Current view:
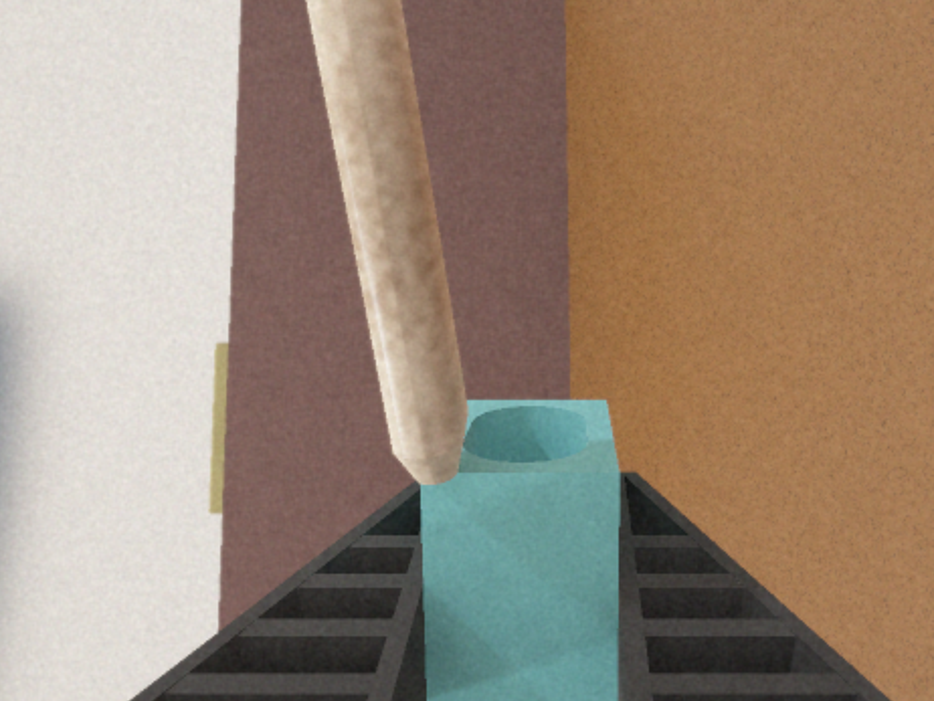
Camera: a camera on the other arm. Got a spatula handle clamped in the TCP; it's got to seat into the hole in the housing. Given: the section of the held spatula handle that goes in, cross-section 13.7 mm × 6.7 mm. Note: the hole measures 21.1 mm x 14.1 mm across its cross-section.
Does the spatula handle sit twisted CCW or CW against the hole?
It sits twisted 4.2° CCW.
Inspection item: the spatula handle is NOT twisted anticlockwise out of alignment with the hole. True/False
False
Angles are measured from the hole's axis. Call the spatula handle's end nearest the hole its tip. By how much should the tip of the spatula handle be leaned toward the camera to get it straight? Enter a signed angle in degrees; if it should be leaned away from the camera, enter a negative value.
4.6°
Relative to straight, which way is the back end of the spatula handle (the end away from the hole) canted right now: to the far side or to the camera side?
Camera side
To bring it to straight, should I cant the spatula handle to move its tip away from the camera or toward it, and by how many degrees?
Tip toward the camera, 4.6°
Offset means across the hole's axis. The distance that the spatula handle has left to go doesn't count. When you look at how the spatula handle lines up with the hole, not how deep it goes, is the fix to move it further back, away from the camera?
Yes
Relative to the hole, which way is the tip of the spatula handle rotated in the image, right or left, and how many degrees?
Right, 7.5 degrees
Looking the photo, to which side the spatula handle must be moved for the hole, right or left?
Right
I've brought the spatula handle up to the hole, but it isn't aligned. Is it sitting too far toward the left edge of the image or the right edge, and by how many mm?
The left edge, 9.6 mm
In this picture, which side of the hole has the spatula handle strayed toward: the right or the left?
It has strayed toward the left.
